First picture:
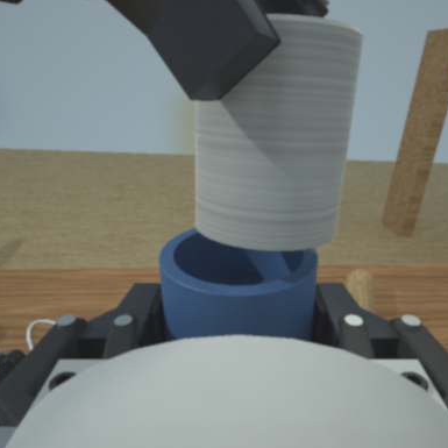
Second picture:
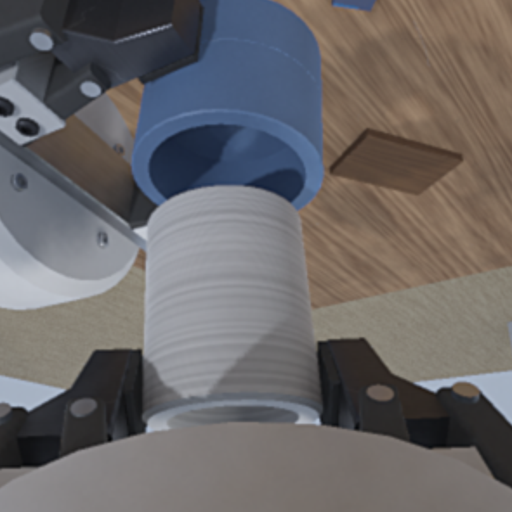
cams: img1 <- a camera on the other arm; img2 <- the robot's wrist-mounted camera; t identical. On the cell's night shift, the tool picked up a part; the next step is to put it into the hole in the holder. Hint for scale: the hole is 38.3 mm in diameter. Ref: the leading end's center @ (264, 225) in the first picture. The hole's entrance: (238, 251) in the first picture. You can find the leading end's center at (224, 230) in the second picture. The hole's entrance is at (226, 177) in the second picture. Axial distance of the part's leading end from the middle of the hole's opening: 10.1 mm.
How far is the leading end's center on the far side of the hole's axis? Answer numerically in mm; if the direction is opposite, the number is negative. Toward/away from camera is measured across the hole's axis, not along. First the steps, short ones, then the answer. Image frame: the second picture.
The second picture: leading end at (224, 230), hole at (226, 177)
The first picture: leading end at (264, 225), hole at (238, 251)
Let g be the gap along the axis, d the offset away from the second picture's camera, and s the offset to the right in the second picture
s ≈ 0.3 mm
In the second picture it looks 13.1 mm out along the axis: 0.81 g + 0.59 d = 13.1
In the first picture it looks 7.1 mm out along the axis: 0.89 g - 0.24 d + 0.38 s = 7.1
Solving: g = 10.1 mm, d = 8.3 mm
Answer: +8.3
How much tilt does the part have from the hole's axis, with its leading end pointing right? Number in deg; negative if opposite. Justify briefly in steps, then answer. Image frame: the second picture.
Leading end at (224, 230)
30 mm back along its center line: (229, 344)
If it were straight, that would be at (215, 344)
The difference has a component of 13.5 px right
At about 4.45 px/mm, that's 13.5 / 4.45 = 3.0 mm
Its tail end leans asin(3.0 / 30) = 6° that way, so its leading end points left
Answer: -6
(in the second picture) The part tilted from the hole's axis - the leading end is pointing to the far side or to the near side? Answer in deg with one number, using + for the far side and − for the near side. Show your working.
Leading end at (224, 230)
30 mm back along its center line: (229, 344)
If it were straight, that would be at (215, 344)
The difference has a component of 0.5 px to the near side
At about 1.5 px/mm, that's 0.5 / 1.5 = 0.3 mm
Its tail end leans asin(0.3 / 30) = 1° that way, so its leading end points to the far side
Answer: +1
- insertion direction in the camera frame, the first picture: [0.00, 0.91, 0.43]
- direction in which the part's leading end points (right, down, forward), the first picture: [-0.05, 0.94, 0.34]
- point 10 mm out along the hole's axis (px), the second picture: (224, 212)
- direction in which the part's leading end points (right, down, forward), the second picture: [-0.04, -0.89, 0.46]
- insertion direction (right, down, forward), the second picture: [0.06, -0.89, 0.45]
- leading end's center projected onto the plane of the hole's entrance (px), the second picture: (226, 197)
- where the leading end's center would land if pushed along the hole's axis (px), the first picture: (263, 257)
